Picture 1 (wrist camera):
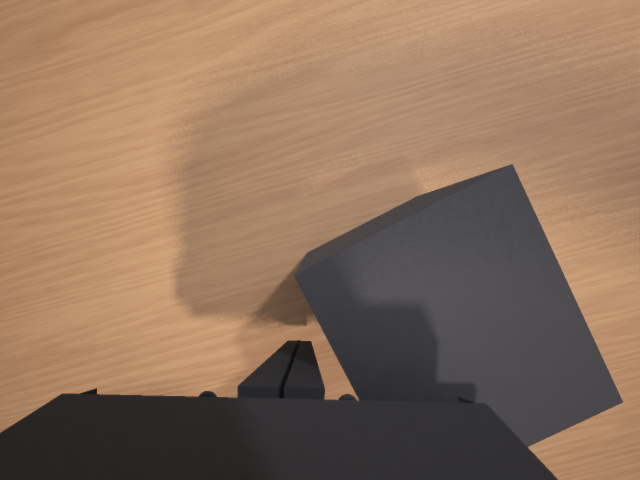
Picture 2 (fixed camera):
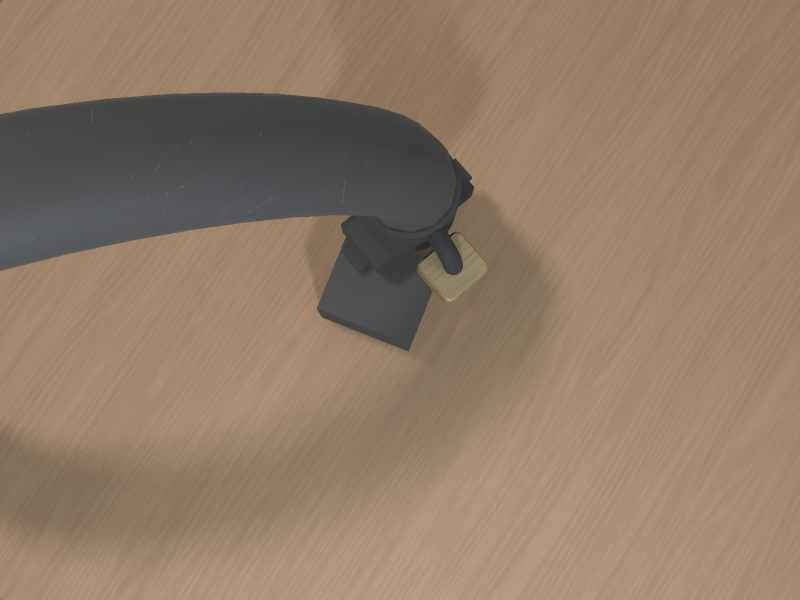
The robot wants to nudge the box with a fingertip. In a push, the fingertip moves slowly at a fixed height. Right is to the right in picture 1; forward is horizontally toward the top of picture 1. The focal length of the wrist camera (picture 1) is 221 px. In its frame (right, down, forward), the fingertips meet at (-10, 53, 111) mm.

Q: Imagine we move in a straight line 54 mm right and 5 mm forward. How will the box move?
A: It slides, and turns counterclockwise by about 20° (seen from above).

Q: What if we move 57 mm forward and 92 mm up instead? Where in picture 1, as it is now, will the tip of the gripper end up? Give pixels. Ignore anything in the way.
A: (171, 252)

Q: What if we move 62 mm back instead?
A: (300, 462)
